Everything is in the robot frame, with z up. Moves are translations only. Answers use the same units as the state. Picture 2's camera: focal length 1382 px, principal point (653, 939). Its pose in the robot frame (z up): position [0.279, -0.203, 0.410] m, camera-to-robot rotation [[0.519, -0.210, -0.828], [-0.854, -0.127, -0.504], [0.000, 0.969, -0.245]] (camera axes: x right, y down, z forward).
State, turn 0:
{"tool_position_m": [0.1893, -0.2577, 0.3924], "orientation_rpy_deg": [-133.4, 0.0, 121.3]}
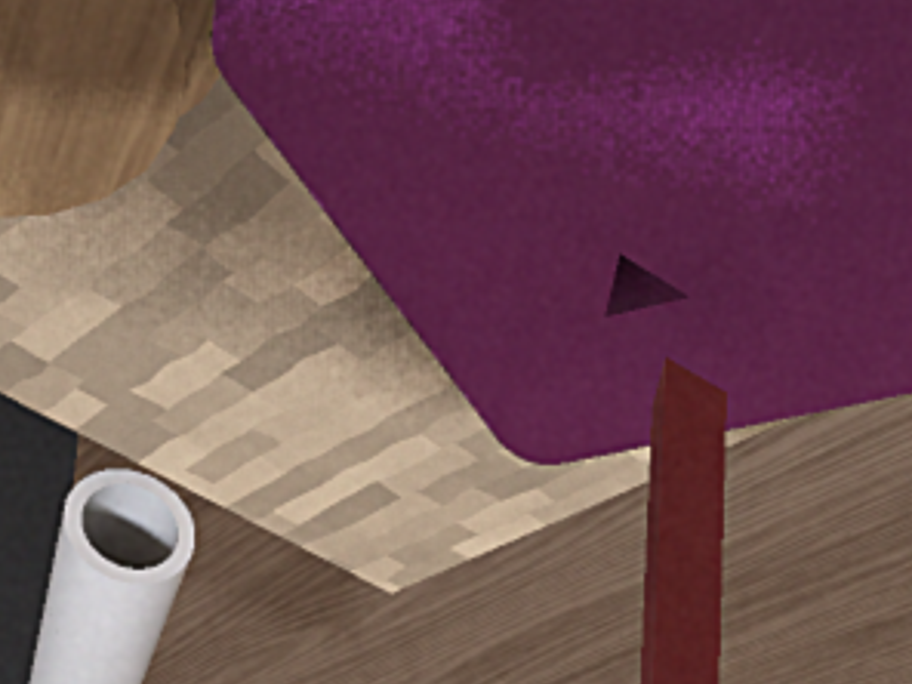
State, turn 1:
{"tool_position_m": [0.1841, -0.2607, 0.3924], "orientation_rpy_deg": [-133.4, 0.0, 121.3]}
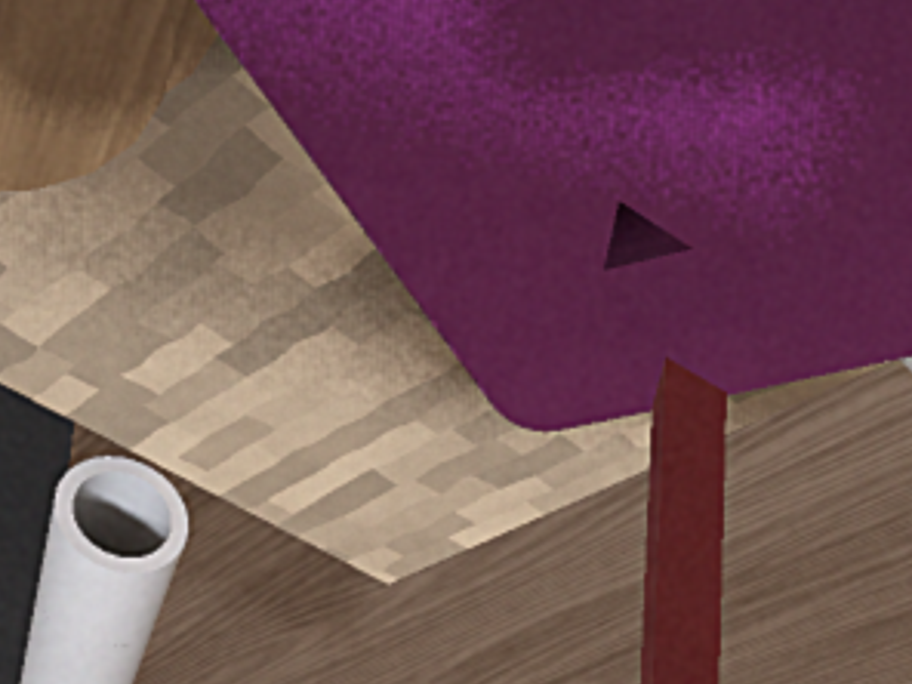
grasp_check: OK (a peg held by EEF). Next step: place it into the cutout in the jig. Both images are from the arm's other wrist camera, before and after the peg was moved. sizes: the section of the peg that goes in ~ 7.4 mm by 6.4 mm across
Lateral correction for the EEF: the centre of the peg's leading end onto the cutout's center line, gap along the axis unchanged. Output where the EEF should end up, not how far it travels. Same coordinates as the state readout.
[0.1907, -0.2522, 0.3924]

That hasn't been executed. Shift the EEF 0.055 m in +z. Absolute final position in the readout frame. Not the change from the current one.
[0.1841, -0.2607, 0.4474]

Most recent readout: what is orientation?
[-133.4, 0.0, 121.3]

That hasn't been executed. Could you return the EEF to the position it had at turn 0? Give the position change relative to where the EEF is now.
[0.0052, 0.0030, 0.0000]
